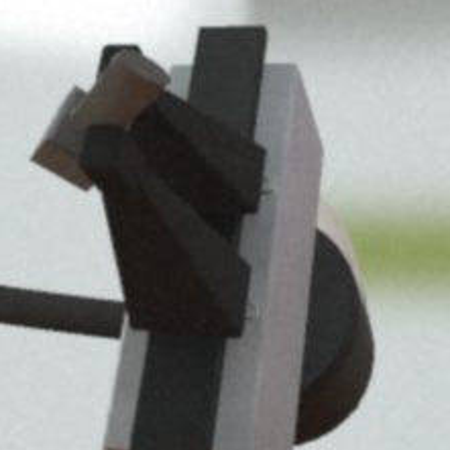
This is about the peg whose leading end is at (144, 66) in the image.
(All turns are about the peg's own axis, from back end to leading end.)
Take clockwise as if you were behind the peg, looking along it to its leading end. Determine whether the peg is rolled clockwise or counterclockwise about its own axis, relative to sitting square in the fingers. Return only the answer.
Counterclockwise

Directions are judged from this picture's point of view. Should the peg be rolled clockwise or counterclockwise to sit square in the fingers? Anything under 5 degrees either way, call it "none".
Counterclockwise

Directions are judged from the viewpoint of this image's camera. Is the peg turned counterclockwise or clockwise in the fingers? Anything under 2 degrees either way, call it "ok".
Clockwise
